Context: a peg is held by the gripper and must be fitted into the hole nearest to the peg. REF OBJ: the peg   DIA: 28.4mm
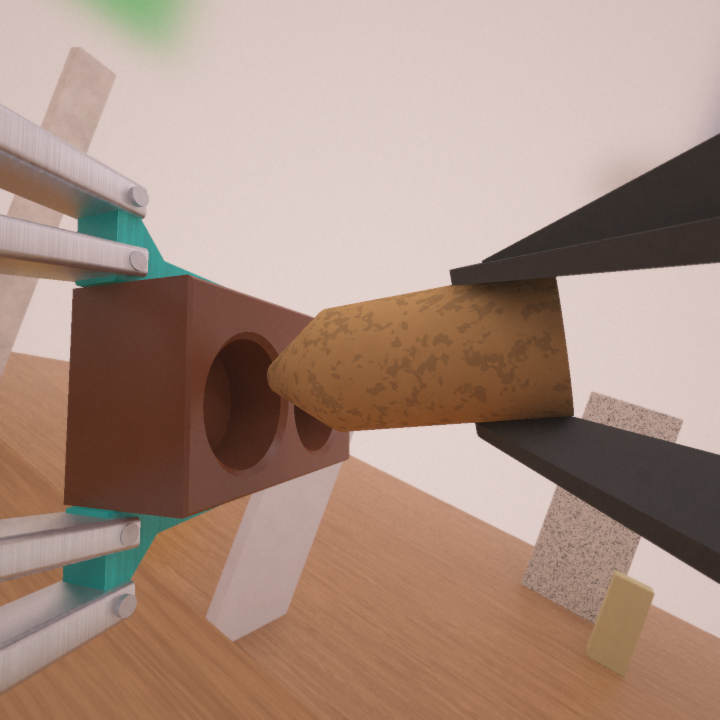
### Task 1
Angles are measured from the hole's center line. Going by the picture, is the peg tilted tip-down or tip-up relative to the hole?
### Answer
tip-down

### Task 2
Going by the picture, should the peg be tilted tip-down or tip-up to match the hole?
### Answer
tip-up

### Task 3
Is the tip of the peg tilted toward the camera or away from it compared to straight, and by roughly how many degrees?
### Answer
Away from the camera, 2°

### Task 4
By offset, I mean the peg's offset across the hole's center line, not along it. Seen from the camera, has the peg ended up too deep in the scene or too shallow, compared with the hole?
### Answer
Too shallow

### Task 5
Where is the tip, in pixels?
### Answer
[275, 377]

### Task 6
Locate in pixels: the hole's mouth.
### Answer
[252, 403]

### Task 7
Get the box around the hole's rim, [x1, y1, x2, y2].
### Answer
[208, 338, 285, 470]

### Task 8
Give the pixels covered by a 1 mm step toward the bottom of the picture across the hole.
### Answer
4.0

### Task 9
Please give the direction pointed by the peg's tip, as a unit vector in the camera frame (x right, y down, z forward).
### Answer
[-0.91, 0.12, 0.38]

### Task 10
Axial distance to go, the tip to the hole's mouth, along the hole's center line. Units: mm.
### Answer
7.8 mm

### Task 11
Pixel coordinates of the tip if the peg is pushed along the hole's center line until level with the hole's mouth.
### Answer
[249, 378]

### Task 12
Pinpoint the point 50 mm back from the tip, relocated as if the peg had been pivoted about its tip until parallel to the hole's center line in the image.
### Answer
[487, 373]

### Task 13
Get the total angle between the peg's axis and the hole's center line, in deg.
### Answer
6°
